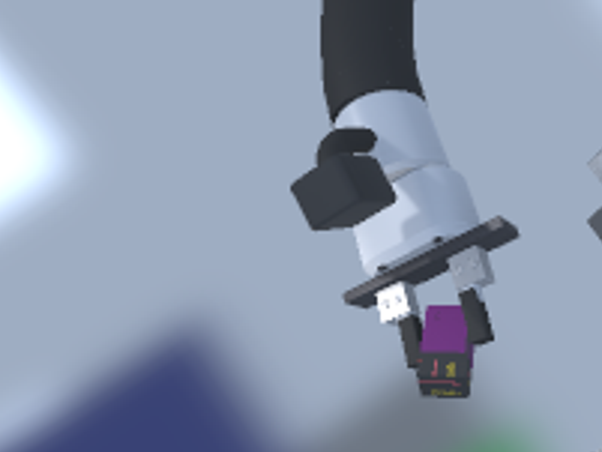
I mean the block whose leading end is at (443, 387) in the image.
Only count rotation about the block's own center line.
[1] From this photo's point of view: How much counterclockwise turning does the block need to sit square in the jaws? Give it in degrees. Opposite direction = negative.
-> 26
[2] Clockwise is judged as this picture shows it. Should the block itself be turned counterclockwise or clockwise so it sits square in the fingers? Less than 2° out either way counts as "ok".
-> counterclockwise
